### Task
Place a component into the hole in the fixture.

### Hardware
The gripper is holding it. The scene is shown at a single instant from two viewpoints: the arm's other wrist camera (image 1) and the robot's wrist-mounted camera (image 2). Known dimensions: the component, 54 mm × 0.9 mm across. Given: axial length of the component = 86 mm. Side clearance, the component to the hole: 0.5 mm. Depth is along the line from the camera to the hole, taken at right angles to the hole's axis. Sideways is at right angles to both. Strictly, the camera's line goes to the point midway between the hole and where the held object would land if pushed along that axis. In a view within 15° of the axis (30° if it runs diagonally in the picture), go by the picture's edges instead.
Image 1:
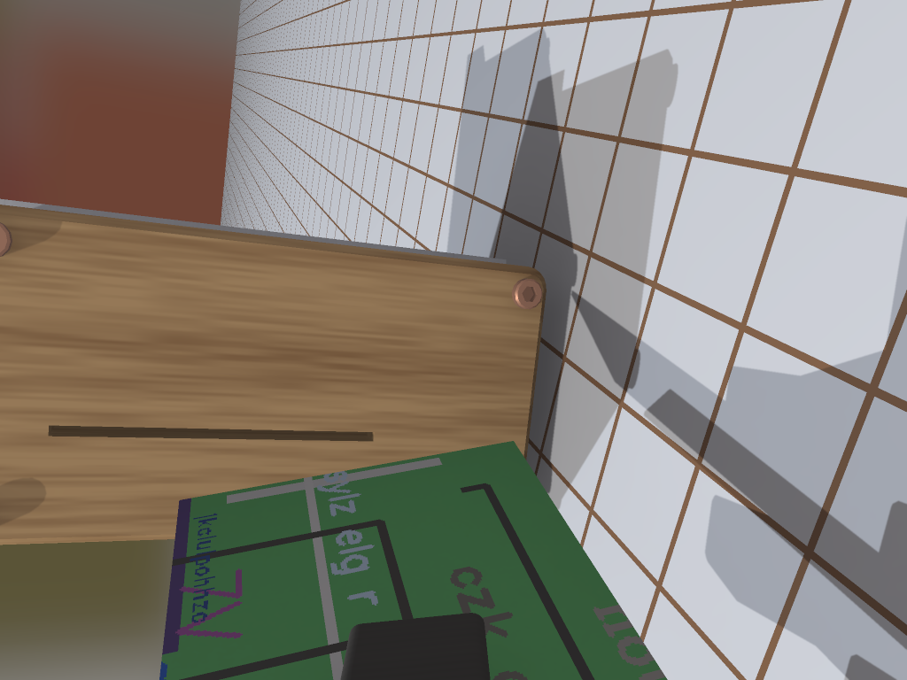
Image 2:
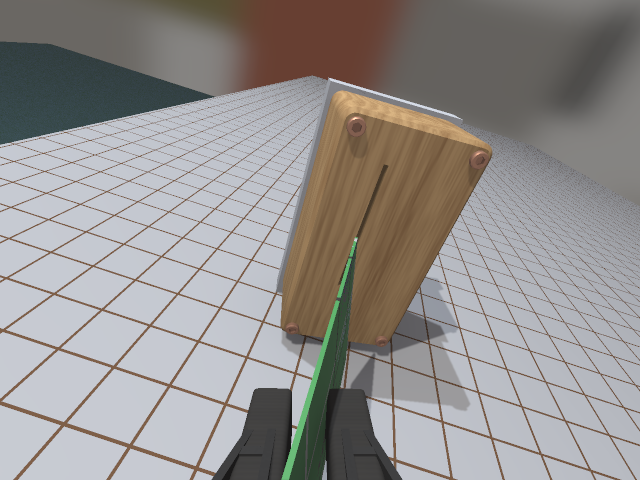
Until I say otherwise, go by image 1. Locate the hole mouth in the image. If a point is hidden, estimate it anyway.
[224, 434]
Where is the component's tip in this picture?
[355, 470]
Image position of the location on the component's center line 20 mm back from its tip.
[376, 552]
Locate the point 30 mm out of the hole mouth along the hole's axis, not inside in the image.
[237, 486]
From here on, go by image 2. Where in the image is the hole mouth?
[360, 232]
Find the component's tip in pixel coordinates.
[350, 304]
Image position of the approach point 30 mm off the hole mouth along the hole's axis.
[375, 282]
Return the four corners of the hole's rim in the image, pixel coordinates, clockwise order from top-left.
[383, 165], [388, 167], [341, 285], [337, 284]
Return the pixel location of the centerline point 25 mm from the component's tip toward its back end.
[338, 354]
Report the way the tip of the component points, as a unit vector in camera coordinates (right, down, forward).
[0.22, -0.42, 0.88]
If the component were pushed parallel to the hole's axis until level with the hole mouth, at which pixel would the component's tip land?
[343, 270]
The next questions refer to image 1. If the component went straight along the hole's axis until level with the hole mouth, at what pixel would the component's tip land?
[330, 439]
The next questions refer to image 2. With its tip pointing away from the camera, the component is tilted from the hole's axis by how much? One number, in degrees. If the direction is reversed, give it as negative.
11
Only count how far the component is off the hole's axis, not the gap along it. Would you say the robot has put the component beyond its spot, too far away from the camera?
Yes
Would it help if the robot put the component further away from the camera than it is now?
No
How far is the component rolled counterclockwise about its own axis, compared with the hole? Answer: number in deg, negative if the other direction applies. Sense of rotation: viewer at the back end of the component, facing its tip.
14
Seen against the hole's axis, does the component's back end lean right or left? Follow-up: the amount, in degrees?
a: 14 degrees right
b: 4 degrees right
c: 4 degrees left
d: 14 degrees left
d
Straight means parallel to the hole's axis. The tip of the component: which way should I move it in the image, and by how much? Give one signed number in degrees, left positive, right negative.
14°
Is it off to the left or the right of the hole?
left
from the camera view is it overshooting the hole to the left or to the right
to the left
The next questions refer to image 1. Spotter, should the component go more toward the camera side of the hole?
Yes
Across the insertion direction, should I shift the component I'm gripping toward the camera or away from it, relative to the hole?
I should shift it toward the camera.
